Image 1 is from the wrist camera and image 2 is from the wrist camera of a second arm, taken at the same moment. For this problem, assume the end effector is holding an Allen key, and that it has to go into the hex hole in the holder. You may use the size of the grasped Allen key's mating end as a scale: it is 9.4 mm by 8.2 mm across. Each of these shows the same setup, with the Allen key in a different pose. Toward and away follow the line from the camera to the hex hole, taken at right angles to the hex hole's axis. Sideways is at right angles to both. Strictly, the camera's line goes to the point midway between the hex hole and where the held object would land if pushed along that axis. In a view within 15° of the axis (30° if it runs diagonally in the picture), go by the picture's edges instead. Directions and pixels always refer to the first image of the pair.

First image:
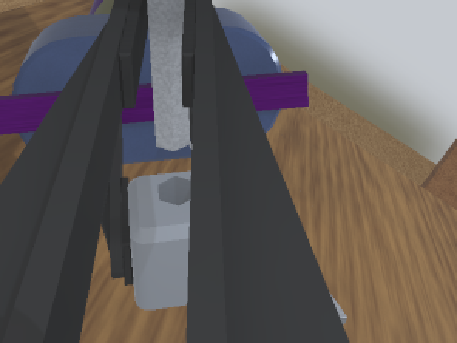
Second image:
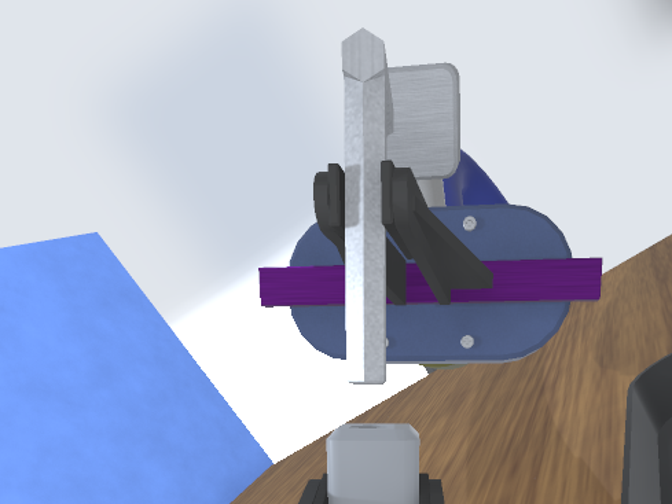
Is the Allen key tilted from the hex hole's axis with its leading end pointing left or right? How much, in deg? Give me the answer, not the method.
right, 1 deg
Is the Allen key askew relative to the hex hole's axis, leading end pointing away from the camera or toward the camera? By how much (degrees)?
away, 2 deg
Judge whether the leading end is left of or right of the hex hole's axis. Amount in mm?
left, 1 mm

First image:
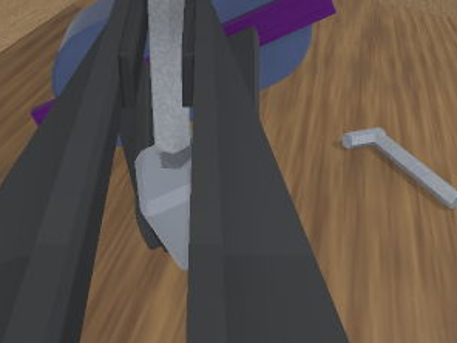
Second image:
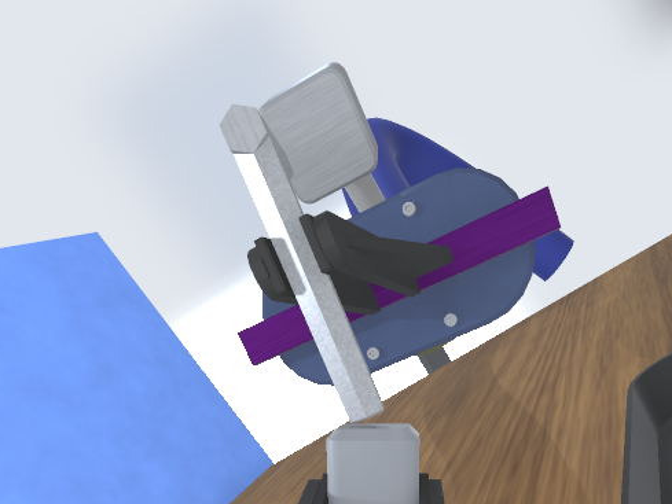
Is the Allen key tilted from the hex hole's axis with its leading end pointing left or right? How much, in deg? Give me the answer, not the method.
left, 22 deg

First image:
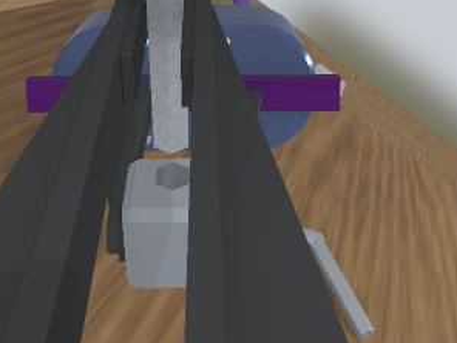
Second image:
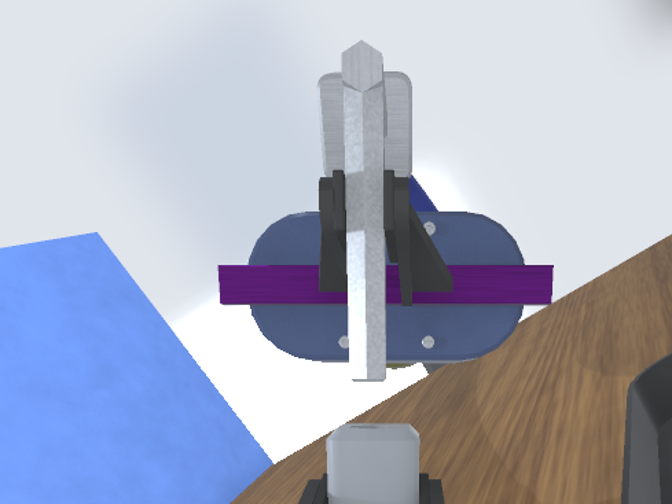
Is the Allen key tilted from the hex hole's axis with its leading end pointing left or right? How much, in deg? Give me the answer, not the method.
0 deg
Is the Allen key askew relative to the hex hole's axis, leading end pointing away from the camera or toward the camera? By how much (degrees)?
0 deg
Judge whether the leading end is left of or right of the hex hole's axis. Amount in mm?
0 mm

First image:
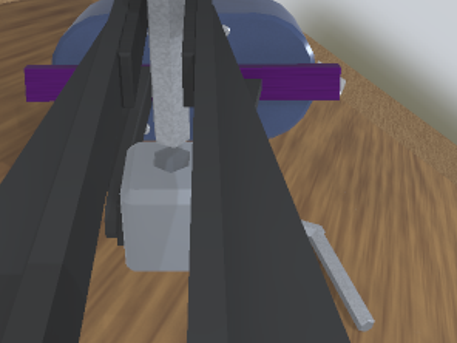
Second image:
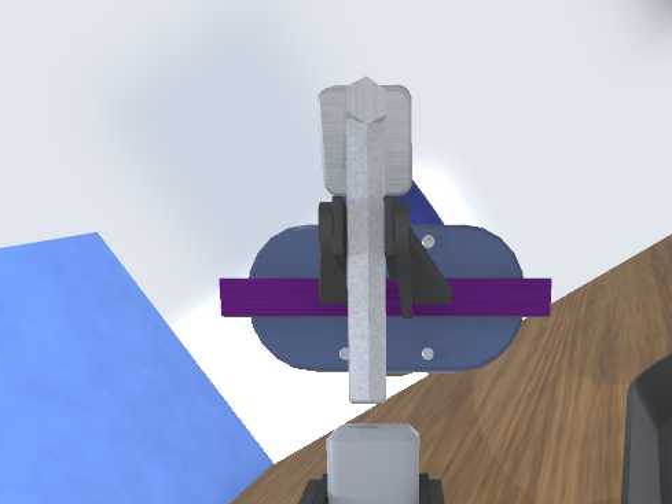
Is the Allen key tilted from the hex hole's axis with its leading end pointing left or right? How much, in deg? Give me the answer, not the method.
0 deg
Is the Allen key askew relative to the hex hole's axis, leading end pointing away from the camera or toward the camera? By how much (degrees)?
away, 4 deg
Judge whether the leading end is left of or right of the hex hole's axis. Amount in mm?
0 mm

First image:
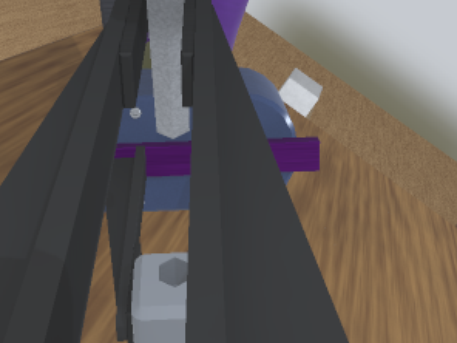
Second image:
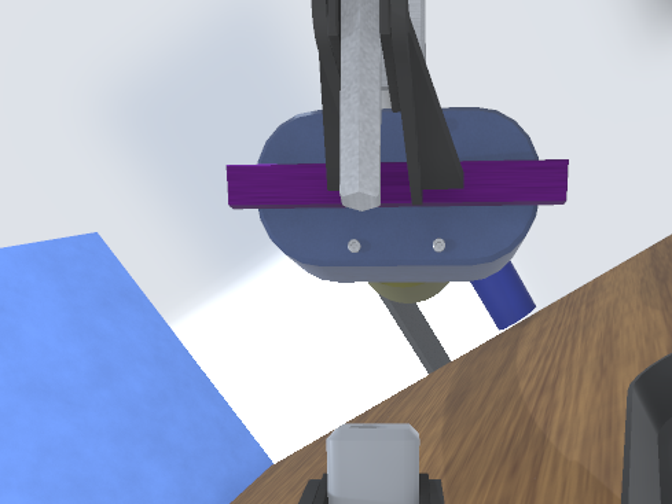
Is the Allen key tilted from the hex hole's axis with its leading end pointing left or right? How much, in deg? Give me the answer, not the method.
right, 1 deg
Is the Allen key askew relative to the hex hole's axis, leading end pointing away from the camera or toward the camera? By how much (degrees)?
away, 11 deg
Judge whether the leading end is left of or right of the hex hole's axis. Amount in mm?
right, 1 mm

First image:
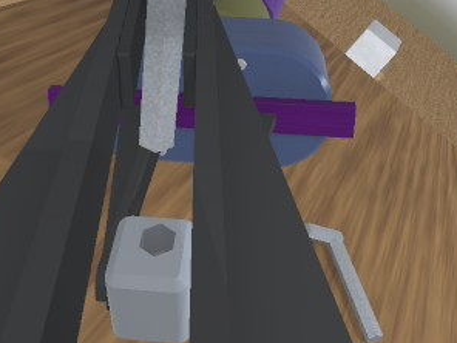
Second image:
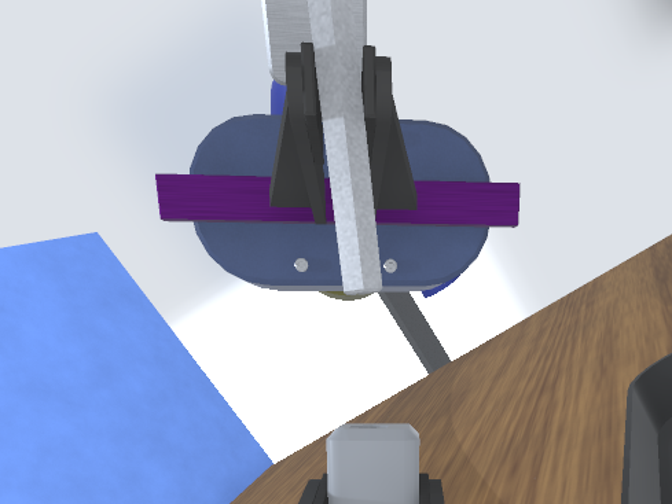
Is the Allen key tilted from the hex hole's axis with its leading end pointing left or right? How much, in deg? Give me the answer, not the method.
left, 7 deg
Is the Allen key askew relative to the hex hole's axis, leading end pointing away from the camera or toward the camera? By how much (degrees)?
toward, 4 deg
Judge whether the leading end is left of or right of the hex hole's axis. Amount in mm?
right, 2 mm
